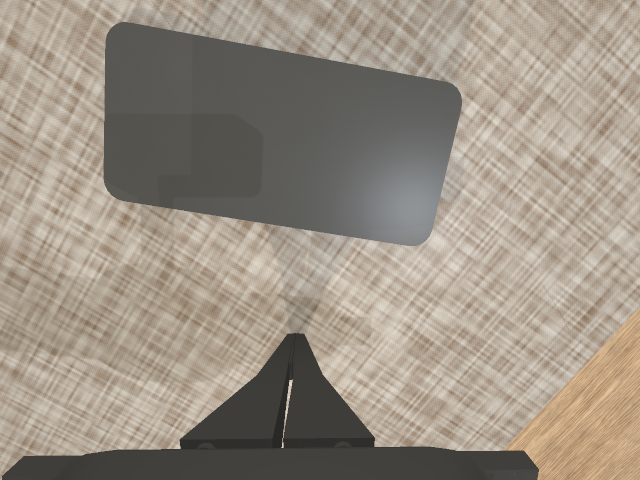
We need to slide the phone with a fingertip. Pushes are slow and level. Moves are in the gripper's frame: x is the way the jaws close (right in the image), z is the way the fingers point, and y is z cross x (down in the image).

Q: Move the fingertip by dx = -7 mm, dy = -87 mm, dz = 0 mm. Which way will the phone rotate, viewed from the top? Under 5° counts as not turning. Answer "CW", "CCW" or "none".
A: none
